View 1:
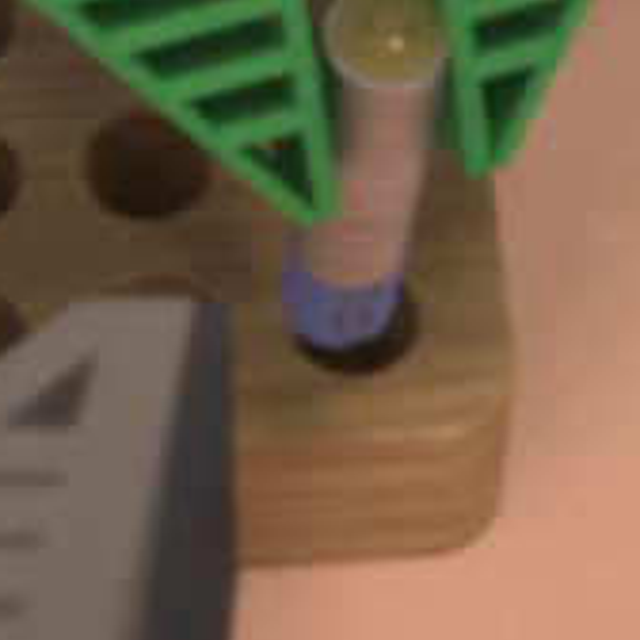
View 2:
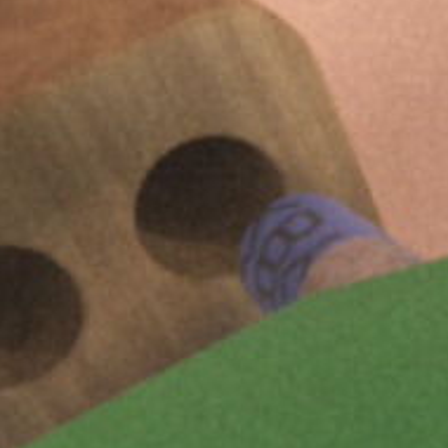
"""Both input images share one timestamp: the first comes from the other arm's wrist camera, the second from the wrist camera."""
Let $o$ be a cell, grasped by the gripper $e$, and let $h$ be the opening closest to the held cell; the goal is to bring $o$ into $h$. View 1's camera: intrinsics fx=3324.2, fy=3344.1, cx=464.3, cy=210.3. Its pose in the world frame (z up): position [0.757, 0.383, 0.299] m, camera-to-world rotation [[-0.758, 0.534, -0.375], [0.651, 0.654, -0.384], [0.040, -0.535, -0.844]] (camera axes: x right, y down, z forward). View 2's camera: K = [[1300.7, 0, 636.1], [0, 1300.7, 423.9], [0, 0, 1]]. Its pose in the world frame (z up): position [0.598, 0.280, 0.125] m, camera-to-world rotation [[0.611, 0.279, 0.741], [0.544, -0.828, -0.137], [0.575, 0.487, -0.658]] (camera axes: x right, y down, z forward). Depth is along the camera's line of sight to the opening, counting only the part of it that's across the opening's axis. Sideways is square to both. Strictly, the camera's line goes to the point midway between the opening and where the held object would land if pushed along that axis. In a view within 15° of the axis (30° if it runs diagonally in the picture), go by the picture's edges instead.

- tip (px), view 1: (335, 297)
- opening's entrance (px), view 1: (353, 316)
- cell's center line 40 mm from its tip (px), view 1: (381, 61)
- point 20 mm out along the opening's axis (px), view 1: (356, 202)
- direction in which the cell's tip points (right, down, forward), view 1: [-0.13, 0.51, 0.85]
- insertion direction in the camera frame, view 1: [-0.04, 0.54, 0.84]
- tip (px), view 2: (300, 255)
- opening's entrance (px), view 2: (214, 211)
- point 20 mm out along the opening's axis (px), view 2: (313, 315)
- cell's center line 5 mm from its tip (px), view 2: (326, 275)
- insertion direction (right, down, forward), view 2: [-0.57, -0.49, 0.66]
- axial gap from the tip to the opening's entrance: 8.9 mm
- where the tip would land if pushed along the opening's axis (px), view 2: (257, 213)
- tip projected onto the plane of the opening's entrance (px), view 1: (335, 346)

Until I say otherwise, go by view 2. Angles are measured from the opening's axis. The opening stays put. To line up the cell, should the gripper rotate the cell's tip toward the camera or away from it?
Rotate the tip 4° toward the camera.

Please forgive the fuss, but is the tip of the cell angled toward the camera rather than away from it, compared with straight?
No

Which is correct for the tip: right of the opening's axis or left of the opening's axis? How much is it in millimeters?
right, 2.5 mm

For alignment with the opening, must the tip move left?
yes

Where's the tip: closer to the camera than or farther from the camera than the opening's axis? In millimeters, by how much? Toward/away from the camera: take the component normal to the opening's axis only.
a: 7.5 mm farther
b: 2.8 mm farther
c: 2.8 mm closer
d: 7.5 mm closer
b

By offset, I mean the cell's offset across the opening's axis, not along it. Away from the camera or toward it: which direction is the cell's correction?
Toward the camera.

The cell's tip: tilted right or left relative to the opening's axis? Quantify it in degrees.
left, 4°

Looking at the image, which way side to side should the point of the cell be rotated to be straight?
Right

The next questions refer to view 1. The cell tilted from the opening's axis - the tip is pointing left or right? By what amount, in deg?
left, 5°
